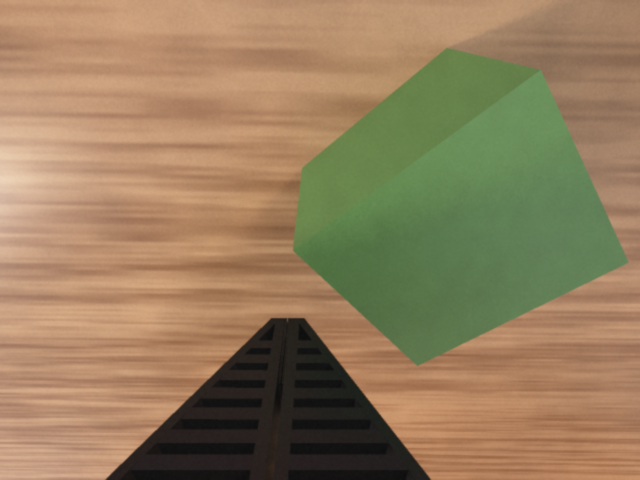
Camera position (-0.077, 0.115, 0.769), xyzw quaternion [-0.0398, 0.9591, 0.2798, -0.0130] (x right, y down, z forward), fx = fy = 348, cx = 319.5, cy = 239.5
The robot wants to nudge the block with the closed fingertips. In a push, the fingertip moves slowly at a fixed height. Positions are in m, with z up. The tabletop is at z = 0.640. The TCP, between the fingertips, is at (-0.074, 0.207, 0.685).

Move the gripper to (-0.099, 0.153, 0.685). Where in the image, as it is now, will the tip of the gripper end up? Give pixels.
(391, 195)

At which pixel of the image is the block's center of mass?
(432, 205)

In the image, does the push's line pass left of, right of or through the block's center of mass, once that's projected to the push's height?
Left of it

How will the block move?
It slides, and turns clockwise by about 40° (seen from above).

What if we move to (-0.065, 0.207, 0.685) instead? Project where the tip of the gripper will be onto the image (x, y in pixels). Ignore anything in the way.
(262, 332)

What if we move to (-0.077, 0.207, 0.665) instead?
(302, 296)

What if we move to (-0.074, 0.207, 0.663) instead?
(292, 292)

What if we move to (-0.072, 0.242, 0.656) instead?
(286, 337)

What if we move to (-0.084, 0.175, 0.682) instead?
(326, 254)

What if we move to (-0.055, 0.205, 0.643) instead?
(254, 254)
